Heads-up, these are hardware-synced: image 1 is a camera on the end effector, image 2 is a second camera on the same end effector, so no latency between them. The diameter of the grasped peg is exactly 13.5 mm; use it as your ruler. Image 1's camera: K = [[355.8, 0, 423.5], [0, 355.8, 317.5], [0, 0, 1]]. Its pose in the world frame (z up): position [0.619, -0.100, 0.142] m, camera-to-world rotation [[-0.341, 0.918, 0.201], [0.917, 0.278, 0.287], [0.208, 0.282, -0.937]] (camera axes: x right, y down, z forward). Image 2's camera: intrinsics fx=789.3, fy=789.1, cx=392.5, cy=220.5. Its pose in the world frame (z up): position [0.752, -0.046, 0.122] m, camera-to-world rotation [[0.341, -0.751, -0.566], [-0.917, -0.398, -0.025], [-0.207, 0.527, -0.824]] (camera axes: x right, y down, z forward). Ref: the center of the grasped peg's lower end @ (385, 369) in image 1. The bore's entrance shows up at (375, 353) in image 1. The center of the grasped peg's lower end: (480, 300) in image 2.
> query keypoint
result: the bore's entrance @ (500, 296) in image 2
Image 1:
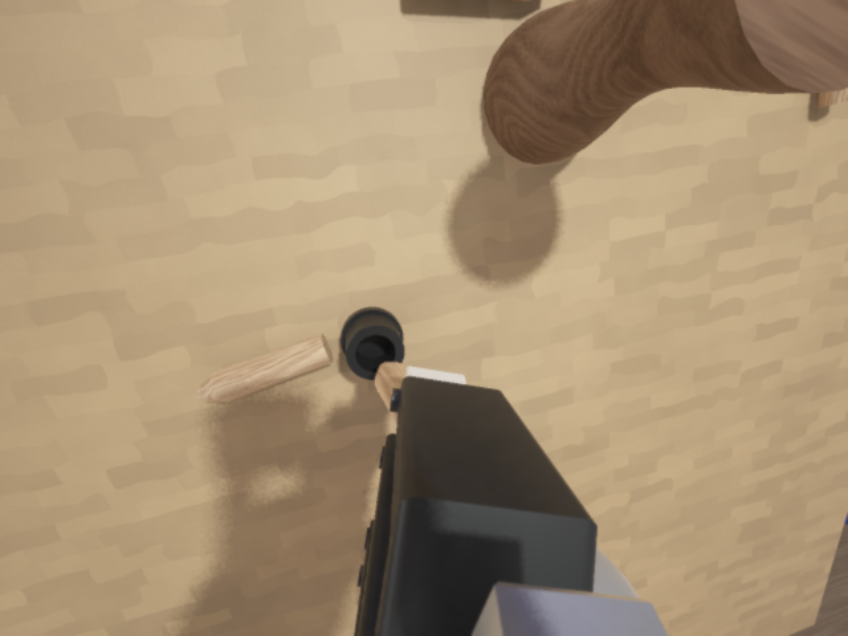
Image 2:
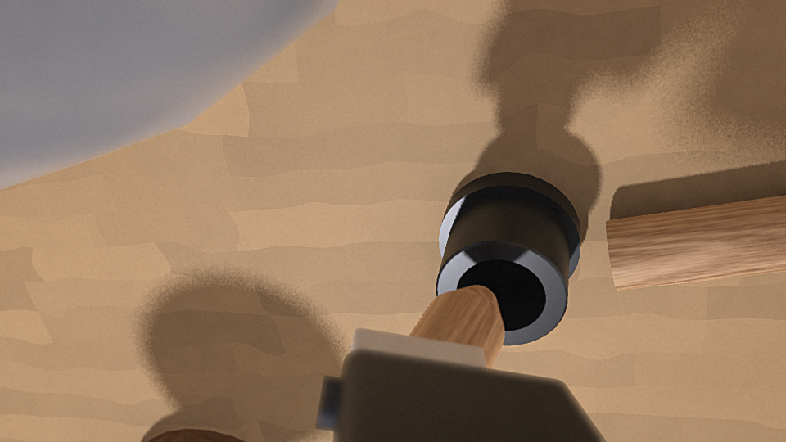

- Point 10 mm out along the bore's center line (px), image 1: (377, 363)
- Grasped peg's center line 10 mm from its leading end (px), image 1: (394, 381)
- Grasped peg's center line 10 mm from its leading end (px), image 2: (461, 332)
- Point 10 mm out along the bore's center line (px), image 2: (495, 332)
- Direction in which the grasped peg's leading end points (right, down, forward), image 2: [0.40, -0.44, 0.80]
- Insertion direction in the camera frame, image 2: [0.21, -0.53, 0.82]
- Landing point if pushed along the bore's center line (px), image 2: (484, 276)
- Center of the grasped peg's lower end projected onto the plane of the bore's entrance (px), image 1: (383, 362)
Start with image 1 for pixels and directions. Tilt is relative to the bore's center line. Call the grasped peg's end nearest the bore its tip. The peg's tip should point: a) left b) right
b
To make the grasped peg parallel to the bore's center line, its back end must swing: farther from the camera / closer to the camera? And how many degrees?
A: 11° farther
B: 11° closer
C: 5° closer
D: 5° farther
C
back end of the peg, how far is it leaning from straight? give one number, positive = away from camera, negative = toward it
+5°
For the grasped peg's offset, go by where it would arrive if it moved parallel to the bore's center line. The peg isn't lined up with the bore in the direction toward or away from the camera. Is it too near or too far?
Too far
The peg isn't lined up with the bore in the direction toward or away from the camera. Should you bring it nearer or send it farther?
Nearer
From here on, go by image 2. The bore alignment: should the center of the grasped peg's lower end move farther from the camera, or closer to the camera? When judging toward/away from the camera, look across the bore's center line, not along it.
Farther
